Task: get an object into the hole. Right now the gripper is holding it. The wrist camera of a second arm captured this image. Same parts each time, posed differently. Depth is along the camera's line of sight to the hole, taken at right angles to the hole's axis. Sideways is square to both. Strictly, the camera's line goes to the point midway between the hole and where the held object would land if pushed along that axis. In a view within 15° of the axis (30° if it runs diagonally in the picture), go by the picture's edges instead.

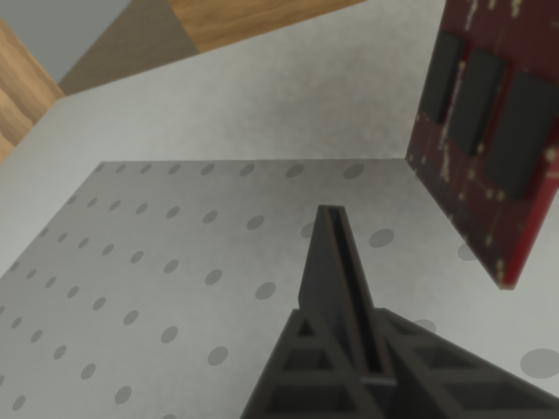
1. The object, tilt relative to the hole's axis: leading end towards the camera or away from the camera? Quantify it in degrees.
Towards, 5 degrees
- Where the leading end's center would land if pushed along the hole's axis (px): [420, 279]

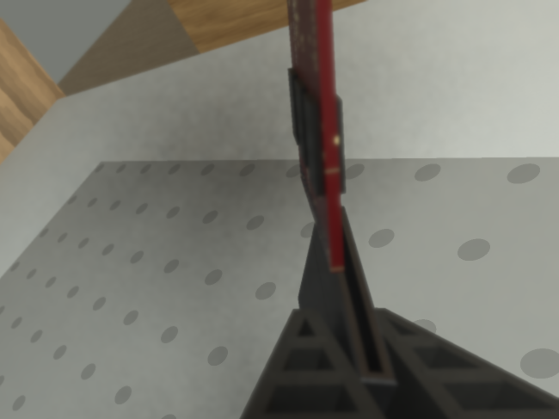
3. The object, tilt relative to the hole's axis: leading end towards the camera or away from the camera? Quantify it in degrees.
Towards, 7 degrees
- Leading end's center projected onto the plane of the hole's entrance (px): [310, 248]

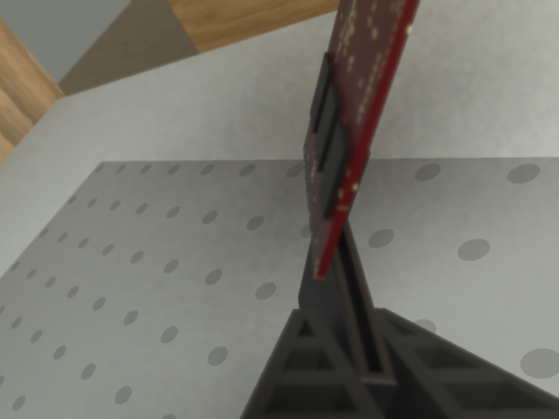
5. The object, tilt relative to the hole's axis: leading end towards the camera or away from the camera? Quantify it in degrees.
Away, 3 degrees
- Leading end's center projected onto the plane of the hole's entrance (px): [310, 213]

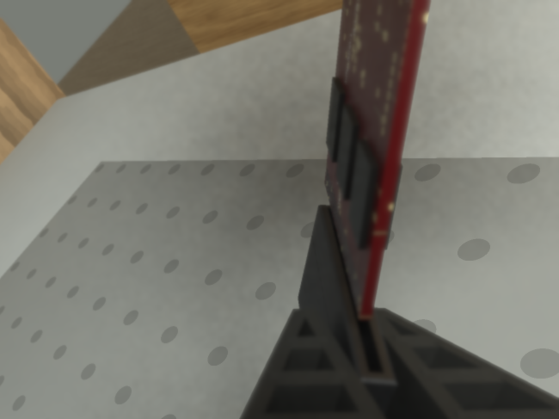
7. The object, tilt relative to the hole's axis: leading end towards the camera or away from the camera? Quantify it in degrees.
0 degrees
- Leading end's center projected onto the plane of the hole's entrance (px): [340, 252]

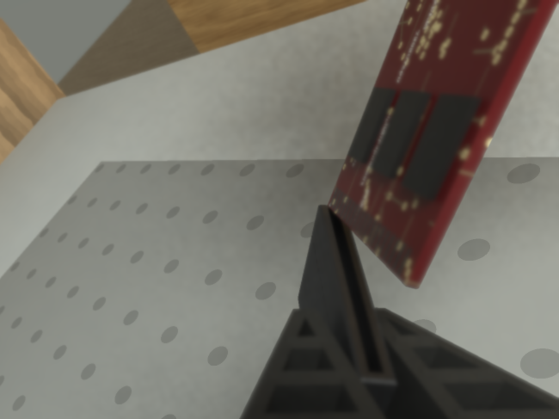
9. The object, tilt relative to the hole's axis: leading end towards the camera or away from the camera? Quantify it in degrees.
Towards, 20 degrees
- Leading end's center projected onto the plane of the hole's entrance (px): [351, 275]

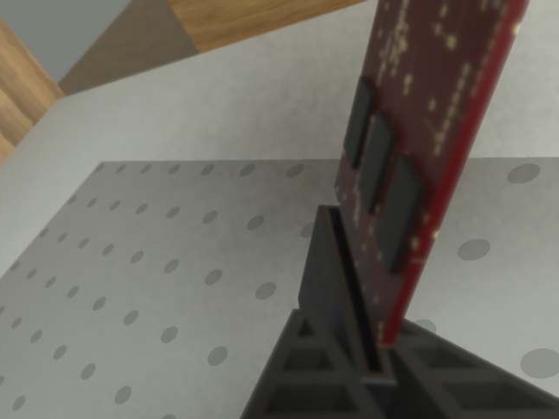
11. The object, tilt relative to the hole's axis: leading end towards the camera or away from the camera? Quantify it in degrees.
0 degrees
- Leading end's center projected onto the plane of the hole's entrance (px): [350, 275]

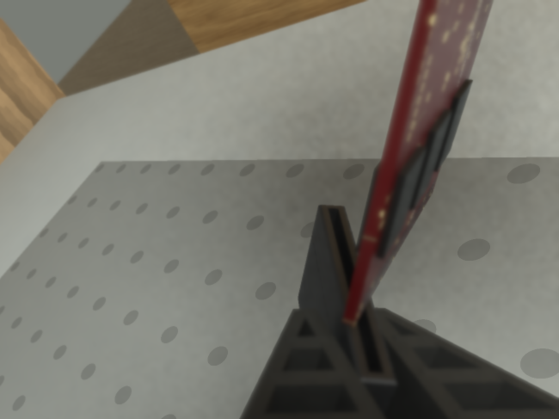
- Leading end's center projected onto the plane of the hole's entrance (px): [386, 269]
